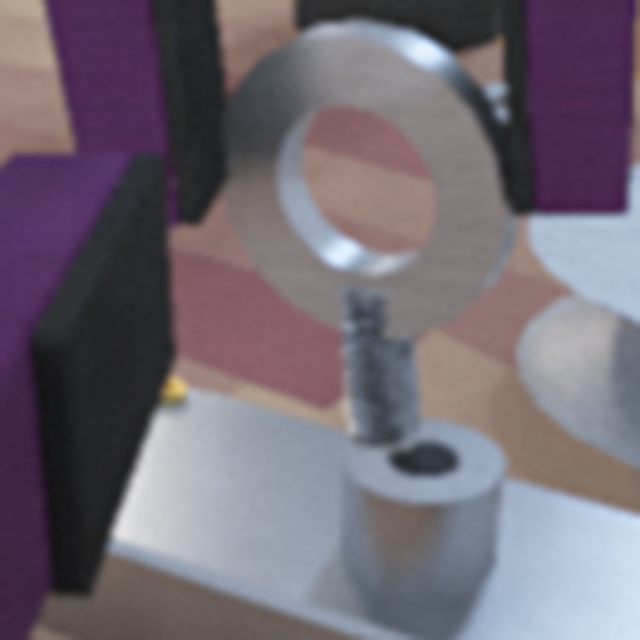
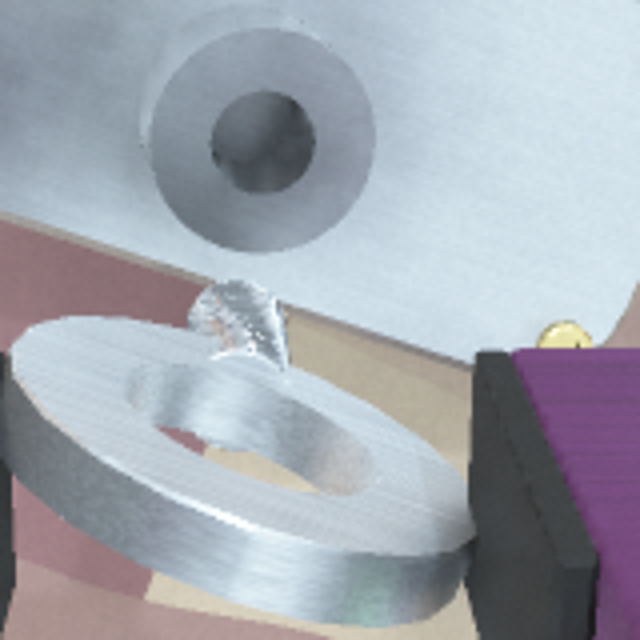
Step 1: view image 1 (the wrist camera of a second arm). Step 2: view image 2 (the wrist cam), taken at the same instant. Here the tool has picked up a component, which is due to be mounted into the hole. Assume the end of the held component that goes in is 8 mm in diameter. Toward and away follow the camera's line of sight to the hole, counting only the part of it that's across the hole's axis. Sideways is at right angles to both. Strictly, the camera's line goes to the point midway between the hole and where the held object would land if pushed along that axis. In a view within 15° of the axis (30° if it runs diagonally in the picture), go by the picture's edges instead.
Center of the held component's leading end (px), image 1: (386, 436)
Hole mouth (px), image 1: (423, 458)
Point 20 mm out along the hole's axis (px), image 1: (433, 304)
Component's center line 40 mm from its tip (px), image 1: (358, 82)
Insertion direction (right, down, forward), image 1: [-0.06, 0.93, 0.36]
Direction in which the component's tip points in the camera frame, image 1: [0.06, 0.93, 0.36]
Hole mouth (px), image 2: (263, 143)
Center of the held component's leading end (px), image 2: (236, 324)
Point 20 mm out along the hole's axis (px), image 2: (299, 199)
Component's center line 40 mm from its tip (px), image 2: (240, 524)
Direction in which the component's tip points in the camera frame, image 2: [-0.01, -0.34, 0.94]
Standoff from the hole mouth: 9.7 mm
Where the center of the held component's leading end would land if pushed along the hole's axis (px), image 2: (223, 290)
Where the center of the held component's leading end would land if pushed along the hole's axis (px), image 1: (382, 513)

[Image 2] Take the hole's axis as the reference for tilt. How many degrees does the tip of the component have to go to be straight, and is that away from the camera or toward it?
2.9°, toward the camera

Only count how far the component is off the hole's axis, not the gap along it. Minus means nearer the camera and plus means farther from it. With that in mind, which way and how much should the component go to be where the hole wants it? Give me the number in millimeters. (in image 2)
-9.8 mm

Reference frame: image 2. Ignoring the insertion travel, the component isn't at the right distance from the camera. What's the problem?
It's too far from the camera.

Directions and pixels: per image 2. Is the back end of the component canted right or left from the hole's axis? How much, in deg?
Left, 5.8°

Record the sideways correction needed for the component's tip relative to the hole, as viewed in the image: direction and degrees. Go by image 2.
Left, 5.8°

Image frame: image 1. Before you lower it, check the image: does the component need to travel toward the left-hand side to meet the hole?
No

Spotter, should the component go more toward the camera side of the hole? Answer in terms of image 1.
No

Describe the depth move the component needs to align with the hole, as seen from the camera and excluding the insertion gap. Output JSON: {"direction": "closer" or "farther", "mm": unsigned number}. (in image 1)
{"direction": "farther", "mm": 12.3}
